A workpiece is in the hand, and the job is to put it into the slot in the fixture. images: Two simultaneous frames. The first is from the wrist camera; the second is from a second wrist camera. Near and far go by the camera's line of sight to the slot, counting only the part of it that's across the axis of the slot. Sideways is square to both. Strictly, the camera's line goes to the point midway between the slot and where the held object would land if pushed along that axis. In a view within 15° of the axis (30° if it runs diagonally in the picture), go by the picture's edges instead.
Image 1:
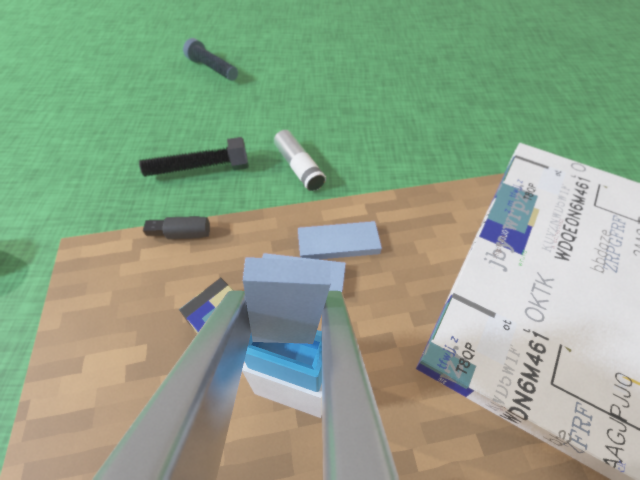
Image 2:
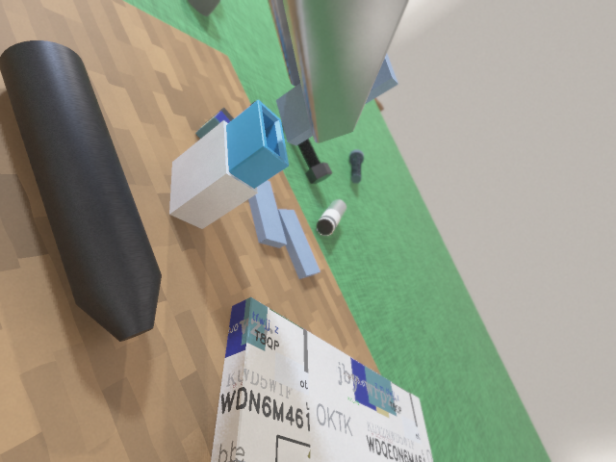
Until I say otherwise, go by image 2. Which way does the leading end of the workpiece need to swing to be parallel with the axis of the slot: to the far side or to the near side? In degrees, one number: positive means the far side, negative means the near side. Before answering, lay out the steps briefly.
If it were straight, the workpiece would be seen about 70° from end-on
It's seen about 64° from end-on
Its back end leans 70 - 64 = 6° to the near side, so its leading end points to the far side
=> -6

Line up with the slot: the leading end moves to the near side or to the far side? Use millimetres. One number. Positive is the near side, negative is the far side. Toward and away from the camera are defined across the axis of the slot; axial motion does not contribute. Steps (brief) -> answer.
Image 2: leading end at (285, 123), slot at (273, 132)
Image 1: leading end at (283, 334), slot at (285, 342)
Let g be the gap along the axis, d the offset away from image 2's camera, and s the offset downward in image 2
s ≈ 0.0 mm
In image 2 it looks 6.3 mm out along the axis: 0.93 g + 0.37 d = 6.3
In image 1 it looks 2.6 mm out along the axis: 0.36 g + 0.87 d + 0.33 s = 2.6
Solving: g = 6.7 mm, d = 0.2 mm
=> 0.2

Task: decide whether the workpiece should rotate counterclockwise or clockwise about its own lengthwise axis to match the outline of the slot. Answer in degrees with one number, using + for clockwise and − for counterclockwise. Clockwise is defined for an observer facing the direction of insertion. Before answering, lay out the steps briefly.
Across its leading end, its midline runs from (280, 102) to (291, 144)
Matched to the slot, that would run from (285, 106) to (286, 141)
So it's rolled about 19° counterclockwise
=> 19

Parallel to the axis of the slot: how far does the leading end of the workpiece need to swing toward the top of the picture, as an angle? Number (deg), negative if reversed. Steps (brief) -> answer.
Leading end at (285, 123)
30 mm back along its center line: (347, 82)
If it were straight, that would be at (347, 78)
The difference has a component of 3.6 px toward the bottom of the picture
At about 2.79 px/mm, that's 3.6 / 2.79 = 1.3 mm
Its back end leans asin(1.3 / 30) = 2° that way, so its leading end points toward the top of the picture
=> -2
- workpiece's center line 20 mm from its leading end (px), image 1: (285, 312)
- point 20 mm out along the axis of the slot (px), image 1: (280, 317)
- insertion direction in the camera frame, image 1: [0.00, 0.59, 0.81]
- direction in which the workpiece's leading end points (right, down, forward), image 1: [-0.10, 0.52, 0.85]
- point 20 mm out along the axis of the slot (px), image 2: (311, 104)
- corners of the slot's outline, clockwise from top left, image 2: (264, 108), (277, 120), (283, 156), (269, 145)
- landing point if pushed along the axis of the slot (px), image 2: (273, 132)
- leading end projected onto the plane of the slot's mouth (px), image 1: (285, 341)
